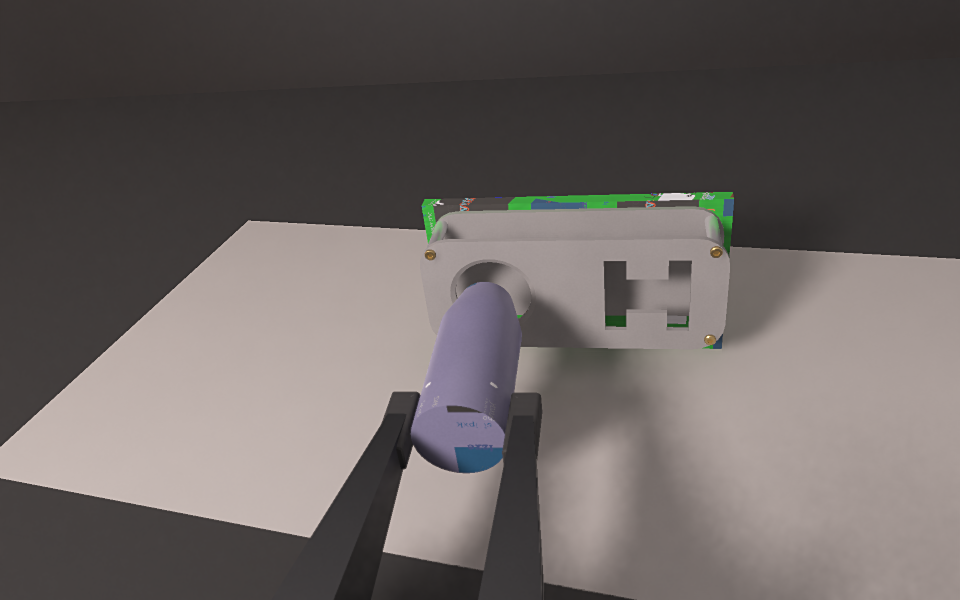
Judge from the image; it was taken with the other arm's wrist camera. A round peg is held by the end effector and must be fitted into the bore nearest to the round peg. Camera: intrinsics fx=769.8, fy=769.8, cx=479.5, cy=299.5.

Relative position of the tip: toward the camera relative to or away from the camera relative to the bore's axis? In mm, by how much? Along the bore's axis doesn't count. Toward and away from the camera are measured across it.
Toward, 4.3 mm
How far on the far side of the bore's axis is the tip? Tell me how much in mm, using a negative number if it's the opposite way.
-4.3
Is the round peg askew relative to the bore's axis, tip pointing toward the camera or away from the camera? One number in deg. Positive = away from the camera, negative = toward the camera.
-1
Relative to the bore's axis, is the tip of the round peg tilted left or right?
Left
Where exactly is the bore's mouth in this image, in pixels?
[492, 296]
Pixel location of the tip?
[486, 303]
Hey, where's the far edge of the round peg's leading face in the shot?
[481, 323]
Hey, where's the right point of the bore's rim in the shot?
[529, 306]
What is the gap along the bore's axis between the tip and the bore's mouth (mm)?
11.8 mm
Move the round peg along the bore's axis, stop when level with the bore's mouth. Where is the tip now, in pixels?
[491, 287]
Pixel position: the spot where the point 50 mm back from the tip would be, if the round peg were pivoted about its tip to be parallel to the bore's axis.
[464, 386]
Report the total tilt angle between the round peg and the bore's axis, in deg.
3°
